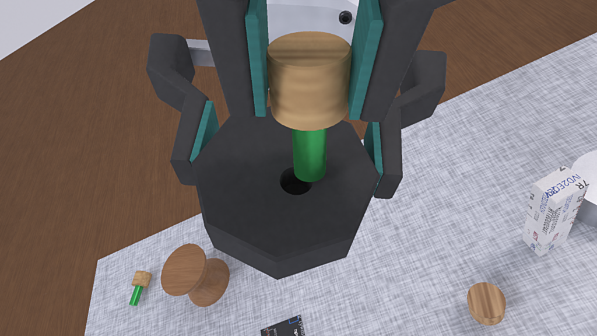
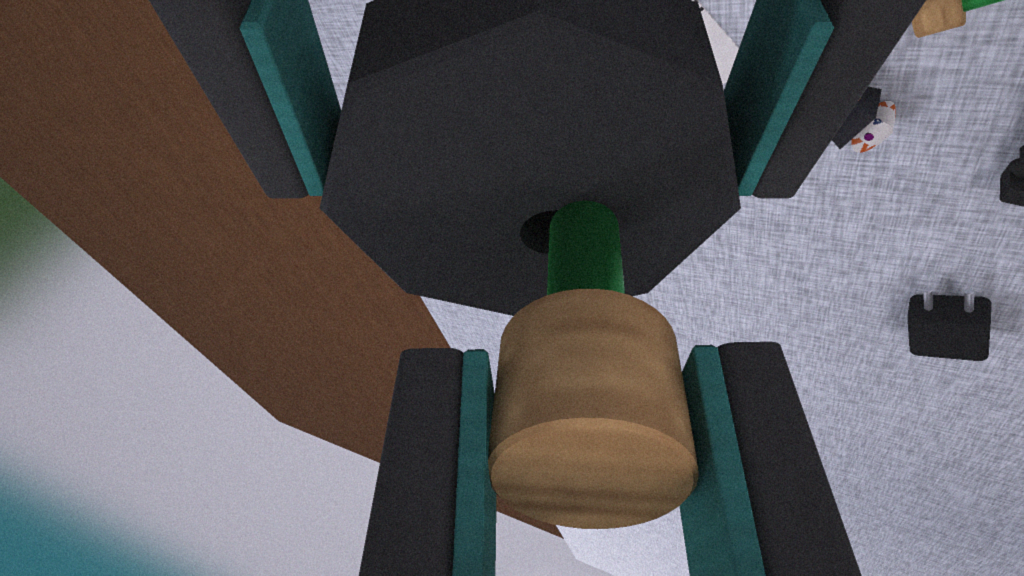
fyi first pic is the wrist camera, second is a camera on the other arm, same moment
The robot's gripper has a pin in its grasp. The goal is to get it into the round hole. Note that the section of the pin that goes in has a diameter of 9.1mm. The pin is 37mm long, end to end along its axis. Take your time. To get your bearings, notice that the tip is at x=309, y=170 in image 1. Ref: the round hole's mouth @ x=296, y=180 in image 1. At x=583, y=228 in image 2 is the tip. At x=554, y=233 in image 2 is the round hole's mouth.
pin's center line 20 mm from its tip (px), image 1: x=309, y=112

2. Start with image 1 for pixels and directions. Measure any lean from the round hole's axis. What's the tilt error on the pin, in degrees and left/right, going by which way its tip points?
4° right

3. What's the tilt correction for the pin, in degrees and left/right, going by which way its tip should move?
4° left
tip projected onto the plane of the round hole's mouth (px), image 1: x=309, y=173
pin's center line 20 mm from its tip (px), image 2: x=586, y=340

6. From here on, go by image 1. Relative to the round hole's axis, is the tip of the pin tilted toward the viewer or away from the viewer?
toward

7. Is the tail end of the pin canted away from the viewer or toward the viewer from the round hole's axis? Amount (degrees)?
13° away
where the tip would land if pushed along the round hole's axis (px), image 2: x=583, y=220

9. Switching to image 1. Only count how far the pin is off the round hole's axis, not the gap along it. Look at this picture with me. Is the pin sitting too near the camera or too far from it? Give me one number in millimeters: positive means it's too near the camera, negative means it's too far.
-2.7 mm

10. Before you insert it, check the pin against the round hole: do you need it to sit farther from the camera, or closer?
Closer
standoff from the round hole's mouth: 1.4 mm
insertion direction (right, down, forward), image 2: [0.00, -0.83, 0.56]
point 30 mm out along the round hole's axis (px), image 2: x=565, y=443
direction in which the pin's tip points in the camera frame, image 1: [0.03, 0.73, 0.68]
